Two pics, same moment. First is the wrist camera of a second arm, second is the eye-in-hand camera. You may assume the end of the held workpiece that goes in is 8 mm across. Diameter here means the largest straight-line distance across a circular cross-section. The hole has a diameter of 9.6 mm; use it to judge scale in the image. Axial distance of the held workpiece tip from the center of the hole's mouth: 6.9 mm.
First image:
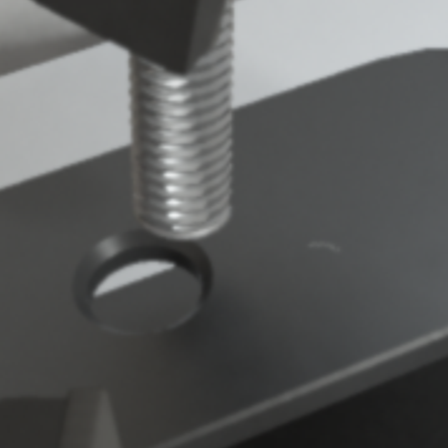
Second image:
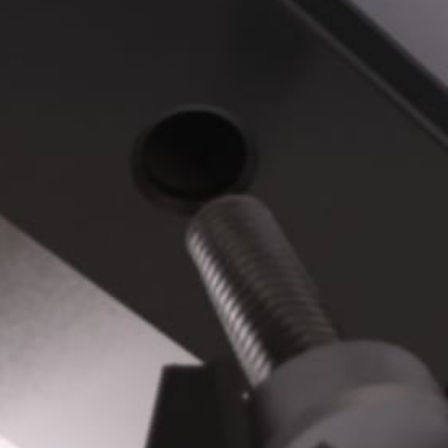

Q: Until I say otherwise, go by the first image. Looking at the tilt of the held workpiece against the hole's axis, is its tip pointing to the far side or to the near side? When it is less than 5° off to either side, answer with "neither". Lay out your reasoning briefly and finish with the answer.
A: If it were straight, the held workpiece would be seen about 43° from end-on
It's seen about 54° from end-on
Its back end leans 54 - 43 = 11° to the far side, so its tip points to the near side
Answer: near side
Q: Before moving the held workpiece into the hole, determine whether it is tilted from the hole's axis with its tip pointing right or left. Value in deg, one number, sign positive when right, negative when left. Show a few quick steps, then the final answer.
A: Tip at (181, 212)
10 mm back along its center line: (181, 107)
If it were straight, that would be at (167, 123)
The difference has a component of 16.8 px right
At about 13.19 px/mm, that's 16.8 / 13.19 = 1.3 mm
Its back end leans asin(1.3 / 10) = 7° that way, so its tip points left
Answer: -7
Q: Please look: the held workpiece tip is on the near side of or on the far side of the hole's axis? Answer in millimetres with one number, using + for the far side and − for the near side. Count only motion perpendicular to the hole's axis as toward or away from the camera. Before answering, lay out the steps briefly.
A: The first image: tip at (181, 212), hole at (142, 280)
The second image: tip at (228, 230), hole at (194, 162)
Let g be the gap along the axis, d the offset away from the first image's camera, and s the offset to the right in the first image
s ≈ 4.1 mm
In the first image it looks 4.8 mm out along the axis: 0.66 g + 0.75 d - 0.02 s = 4.8
In the second image it looks 6.3 mm out along the axis: 0.49 g - 0.4 d + 0.77 s = 6.3
Solving: g = 6.8 mm, d = 0.5 mm
Answer: +0.5
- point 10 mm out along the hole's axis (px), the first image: (126, 198)
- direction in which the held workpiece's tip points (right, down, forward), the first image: [-0.10, 0.78, 0.62]
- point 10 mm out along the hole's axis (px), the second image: (200, 219)
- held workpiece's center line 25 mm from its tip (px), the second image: (327, 415)
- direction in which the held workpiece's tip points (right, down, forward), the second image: [-0.16, -0.55, 0.82]
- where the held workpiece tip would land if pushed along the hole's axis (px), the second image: (223, 191)
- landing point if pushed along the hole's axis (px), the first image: (190, 267)
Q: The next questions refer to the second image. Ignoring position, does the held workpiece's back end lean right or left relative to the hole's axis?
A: right
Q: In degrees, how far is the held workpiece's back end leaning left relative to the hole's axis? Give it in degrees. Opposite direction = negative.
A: -12
